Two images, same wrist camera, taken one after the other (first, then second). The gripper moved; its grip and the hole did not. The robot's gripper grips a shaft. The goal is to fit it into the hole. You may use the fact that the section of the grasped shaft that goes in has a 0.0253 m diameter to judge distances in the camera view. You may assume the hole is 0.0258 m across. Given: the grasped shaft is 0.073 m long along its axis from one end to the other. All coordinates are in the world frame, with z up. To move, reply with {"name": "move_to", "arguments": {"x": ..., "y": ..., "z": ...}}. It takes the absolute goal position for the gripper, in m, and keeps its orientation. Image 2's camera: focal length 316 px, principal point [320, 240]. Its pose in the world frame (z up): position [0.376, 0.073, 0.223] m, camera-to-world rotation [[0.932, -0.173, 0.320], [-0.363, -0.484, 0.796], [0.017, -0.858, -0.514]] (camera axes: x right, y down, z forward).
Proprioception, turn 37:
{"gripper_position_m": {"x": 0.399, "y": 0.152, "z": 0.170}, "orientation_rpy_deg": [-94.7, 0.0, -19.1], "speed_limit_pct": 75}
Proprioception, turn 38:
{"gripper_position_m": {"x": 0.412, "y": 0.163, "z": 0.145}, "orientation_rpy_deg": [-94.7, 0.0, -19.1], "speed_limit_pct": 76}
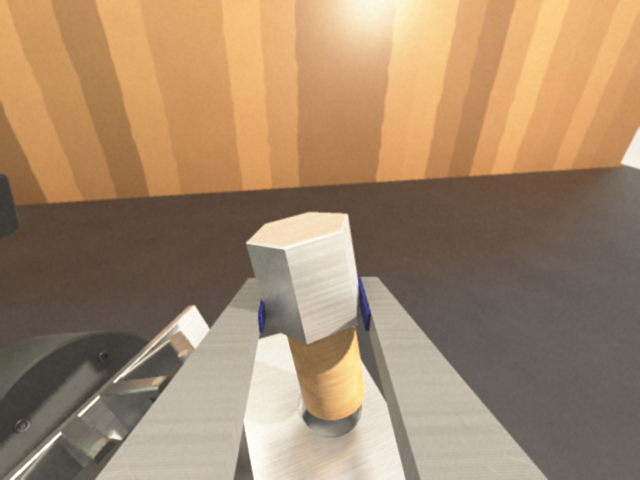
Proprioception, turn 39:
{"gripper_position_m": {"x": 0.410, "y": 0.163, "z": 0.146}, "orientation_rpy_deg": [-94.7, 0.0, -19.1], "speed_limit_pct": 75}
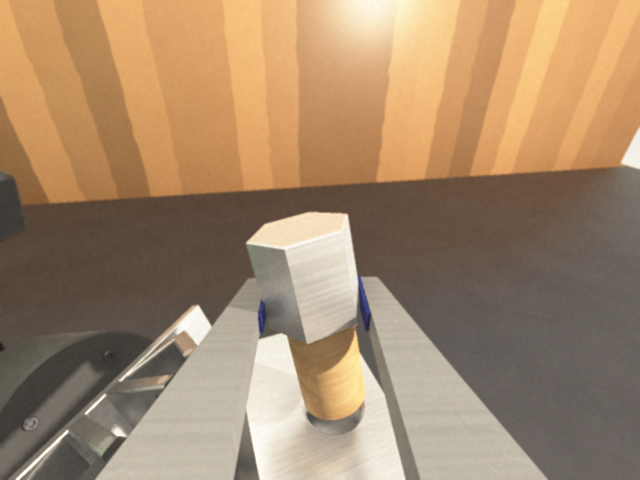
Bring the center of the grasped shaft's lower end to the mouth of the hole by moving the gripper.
{"name": "move_to", "arguments": {"x": 0.412, "y": 0.168, "z": 0.133}}

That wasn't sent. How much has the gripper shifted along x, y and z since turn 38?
{"x": -0.002, "y": 0.000, "z": 0.001}
